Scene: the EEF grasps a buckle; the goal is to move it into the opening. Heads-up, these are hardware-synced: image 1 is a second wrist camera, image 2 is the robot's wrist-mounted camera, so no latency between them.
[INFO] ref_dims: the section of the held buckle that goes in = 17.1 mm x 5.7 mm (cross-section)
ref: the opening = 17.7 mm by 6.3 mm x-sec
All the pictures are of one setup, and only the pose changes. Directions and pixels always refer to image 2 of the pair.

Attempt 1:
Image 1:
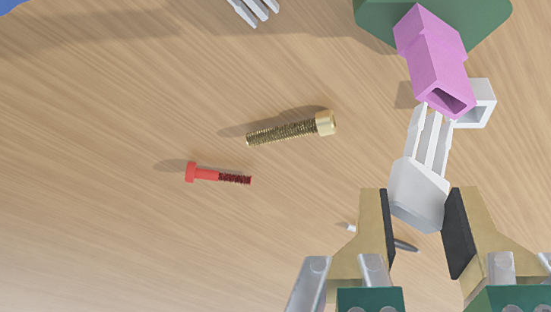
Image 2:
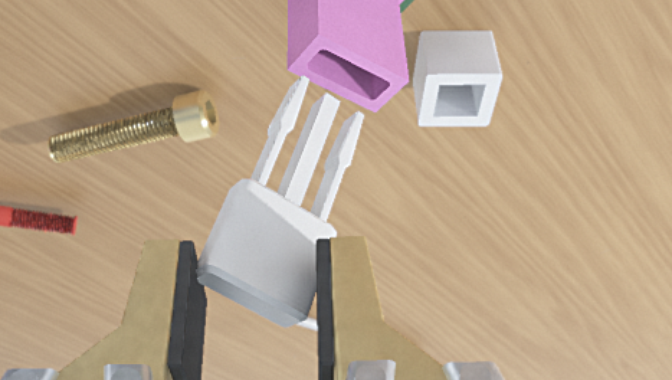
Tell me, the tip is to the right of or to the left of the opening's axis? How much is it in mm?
left, 4.7 mm
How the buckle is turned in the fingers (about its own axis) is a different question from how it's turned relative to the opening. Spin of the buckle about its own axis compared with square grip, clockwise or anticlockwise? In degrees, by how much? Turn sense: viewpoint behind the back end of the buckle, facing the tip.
clockwise, 31°

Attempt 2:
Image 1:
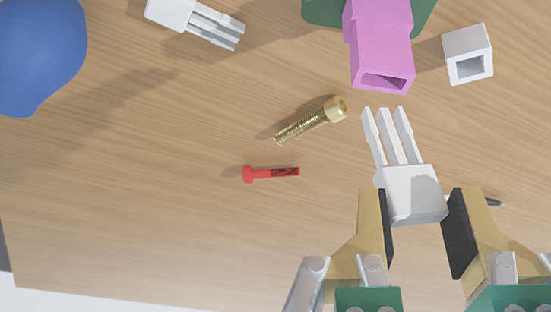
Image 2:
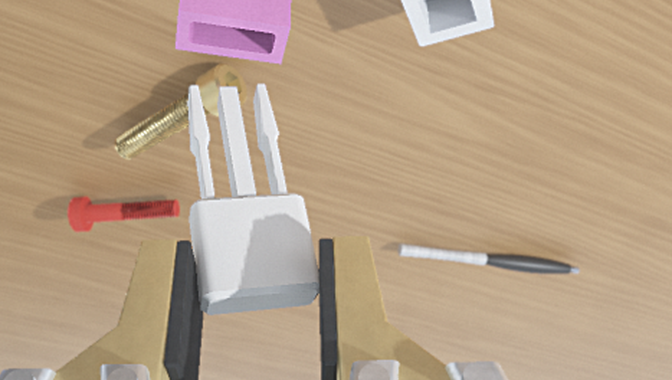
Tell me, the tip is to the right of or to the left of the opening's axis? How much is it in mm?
left, 0.2 mm
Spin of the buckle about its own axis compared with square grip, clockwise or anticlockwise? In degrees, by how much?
clockwise, 12°

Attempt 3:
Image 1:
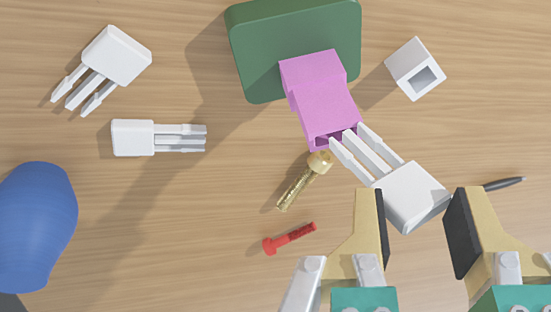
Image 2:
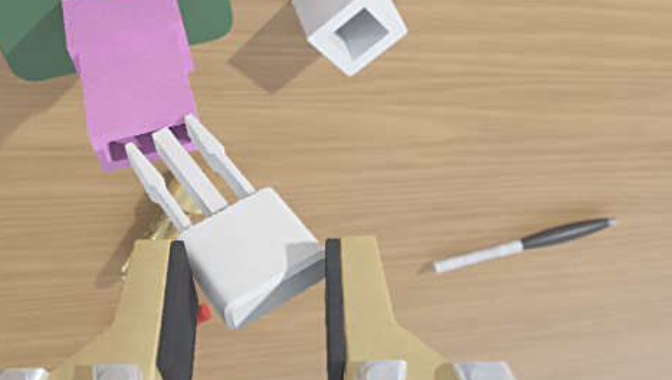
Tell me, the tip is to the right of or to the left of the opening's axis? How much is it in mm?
right, 2.5 mm
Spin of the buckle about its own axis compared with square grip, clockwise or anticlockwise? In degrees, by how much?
anticlockwise, 2°

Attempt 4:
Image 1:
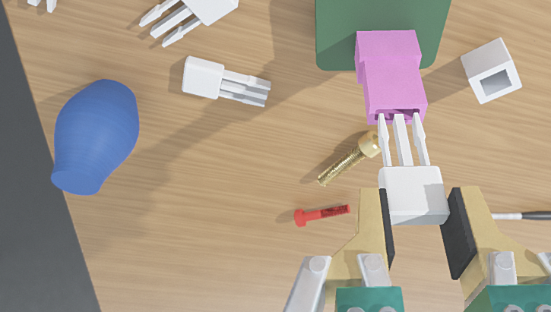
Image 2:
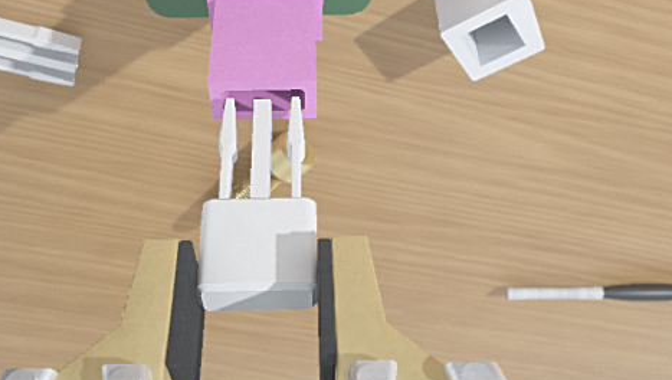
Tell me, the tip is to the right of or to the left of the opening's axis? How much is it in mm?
0.0 mm
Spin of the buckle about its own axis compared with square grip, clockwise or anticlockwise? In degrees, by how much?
0°

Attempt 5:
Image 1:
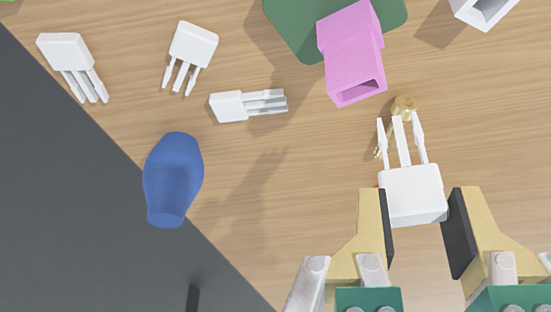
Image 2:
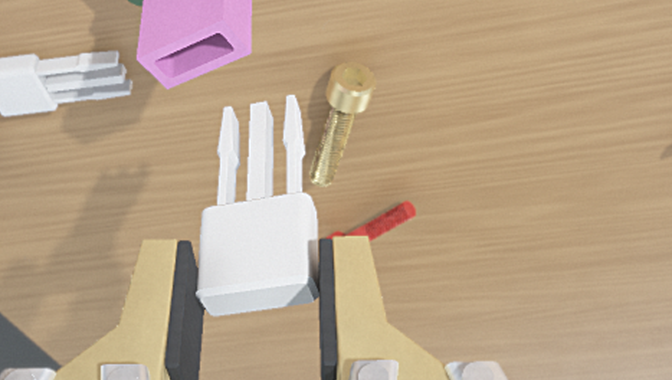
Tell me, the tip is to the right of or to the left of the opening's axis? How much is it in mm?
right, 15.0 mm
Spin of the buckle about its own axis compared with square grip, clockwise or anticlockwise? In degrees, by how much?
anticlockwise, 13°

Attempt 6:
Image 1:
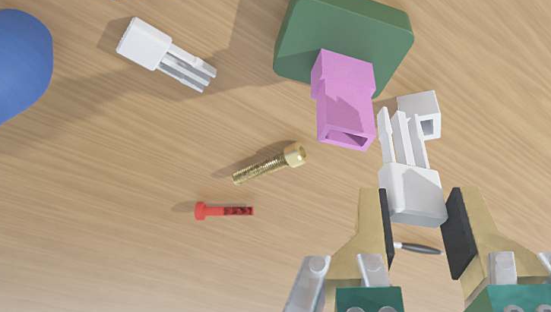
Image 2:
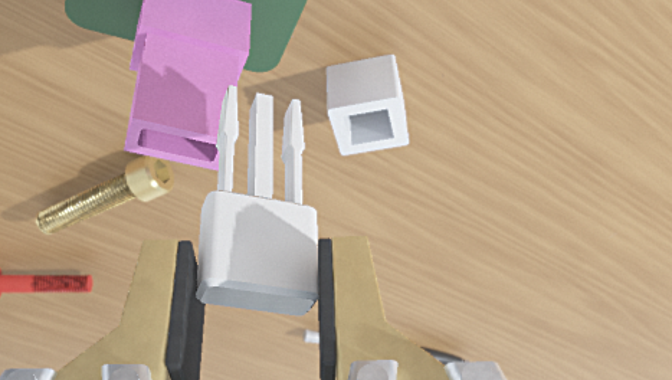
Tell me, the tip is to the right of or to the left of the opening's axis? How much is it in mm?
right, 17.0 mm
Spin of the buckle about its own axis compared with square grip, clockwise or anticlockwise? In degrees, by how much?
clockwise, 20°
